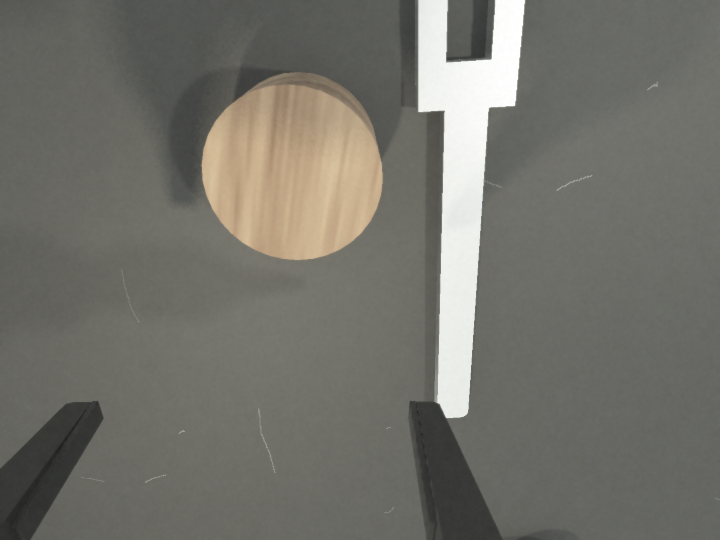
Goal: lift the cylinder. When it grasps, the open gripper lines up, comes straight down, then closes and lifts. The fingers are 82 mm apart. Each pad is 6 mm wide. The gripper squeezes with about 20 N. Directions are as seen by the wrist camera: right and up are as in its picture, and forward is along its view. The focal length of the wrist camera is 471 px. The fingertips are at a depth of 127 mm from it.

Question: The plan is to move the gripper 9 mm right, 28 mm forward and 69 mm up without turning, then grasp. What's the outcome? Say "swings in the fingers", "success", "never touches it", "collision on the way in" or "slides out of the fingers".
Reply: success

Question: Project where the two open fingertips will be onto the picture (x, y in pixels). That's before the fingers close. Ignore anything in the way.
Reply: [177, 170] and [428, 173]

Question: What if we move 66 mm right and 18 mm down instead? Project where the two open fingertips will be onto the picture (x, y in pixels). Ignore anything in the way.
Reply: [347, 476] and [650, 474]

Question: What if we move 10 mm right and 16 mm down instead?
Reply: [140, 469] and [446, 468]

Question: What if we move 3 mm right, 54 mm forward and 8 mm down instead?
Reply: [186, 387] and [400, 387]

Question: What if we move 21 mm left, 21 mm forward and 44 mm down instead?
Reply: [70, 529] and [334, 527]

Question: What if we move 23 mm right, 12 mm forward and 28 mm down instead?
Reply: [205, 490] and [483, 489]
